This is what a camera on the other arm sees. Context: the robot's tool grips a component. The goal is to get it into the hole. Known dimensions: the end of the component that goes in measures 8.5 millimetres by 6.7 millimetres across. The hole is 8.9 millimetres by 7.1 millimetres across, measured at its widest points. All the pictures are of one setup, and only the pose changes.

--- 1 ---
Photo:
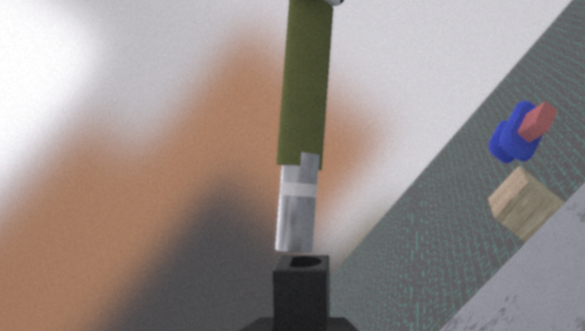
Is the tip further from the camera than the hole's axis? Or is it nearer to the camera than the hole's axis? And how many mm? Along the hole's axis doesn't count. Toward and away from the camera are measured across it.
nearer, 1.8 mm
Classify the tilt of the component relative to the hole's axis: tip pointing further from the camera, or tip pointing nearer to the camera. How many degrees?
nearer, 12 degrees
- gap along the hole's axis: 3.1 mm

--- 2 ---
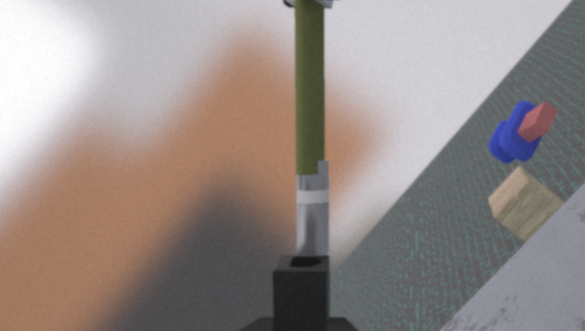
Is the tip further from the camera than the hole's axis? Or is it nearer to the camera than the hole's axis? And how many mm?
further, 4.3 mm
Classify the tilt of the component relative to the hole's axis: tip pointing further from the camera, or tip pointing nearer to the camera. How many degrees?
nearer, 5 degrees
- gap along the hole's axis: 0.7 mm

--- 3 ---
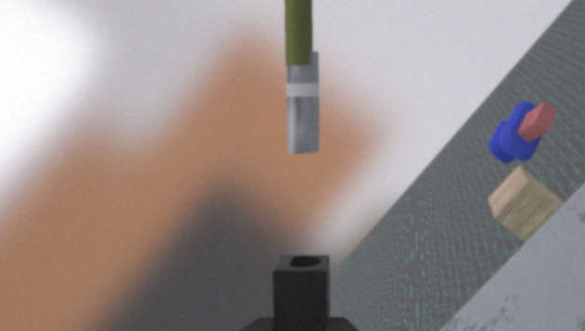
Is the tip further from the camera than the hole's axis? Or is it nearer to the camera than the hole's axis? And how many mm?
0.0 mm
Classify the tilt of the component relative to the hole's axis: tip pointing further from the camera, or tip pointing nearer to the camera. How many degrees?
0 degrees
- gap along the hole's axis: 25.4 mm

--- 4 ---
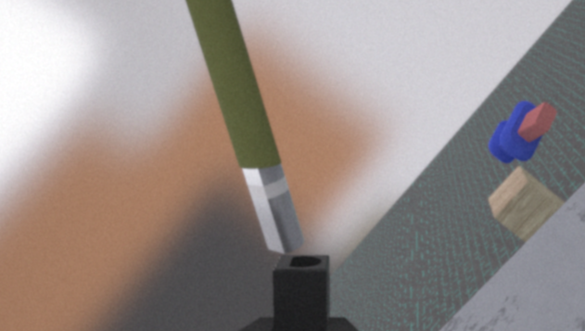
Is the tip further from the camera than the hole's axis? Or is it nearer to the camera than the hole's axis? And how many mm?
nearer, 8.0 mm
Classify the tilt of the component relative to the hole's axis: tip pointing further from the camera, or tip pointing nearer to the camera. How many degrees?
further, 4 degrees
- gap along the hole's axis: 5.7 mm

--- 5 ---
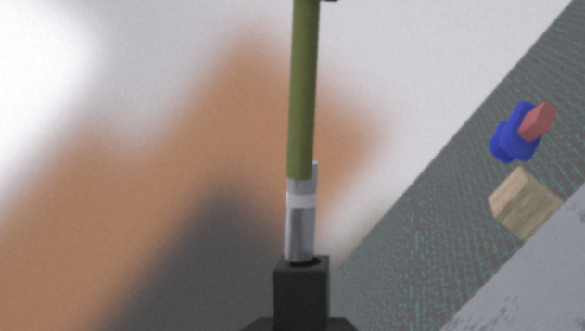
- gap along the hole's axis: 1.2 mm
